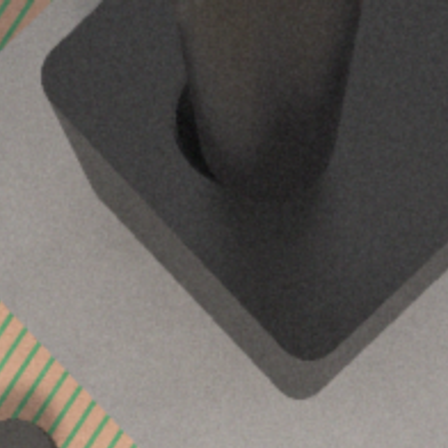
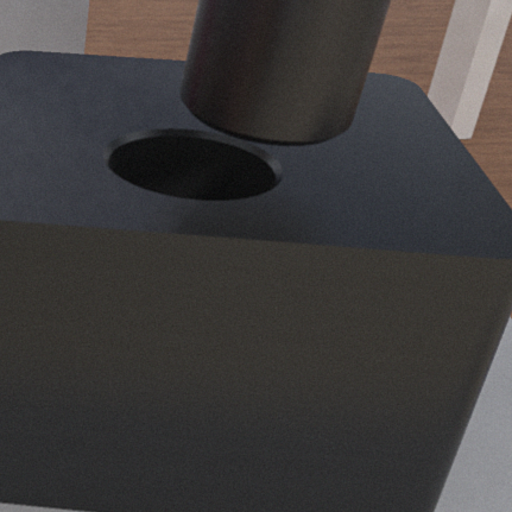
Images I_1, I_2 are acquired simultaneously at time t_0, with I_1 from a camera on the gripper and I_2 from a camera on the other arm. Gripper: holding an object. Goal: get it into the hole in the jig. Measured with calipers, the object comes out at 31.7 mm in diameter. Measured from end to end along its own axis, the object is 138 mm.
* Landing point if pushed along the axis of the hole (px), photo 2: x=250, y=169
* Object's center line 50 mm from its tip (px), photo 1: x=267, y=36
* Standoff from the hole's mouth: 11.4 mm
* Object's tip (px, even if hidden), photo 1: x=268, y=134
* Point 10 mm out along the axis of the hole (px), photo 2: x=200, y=113
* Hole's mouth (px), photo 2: x=192, y=162

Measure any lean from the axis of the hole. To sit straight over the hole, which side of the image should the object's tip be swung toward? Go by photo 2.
Right

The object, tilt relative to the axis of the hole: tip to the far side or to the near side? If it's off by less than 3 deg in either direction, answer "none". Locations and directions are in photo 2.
none

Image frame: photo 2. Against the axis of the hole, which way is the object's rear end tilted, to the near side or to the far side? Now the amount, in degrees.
Near side, 2.1 deg
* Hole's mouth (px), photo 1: x=241, y=116
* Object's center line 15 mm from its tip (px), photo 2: x=283, y=34
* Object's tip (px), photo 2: x=262, y=113
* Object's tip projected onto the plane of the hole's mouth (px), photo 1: x=268, y=154

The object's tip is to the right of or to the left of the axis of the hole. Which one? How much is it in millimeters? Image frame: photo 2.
Right, 11.2 mm
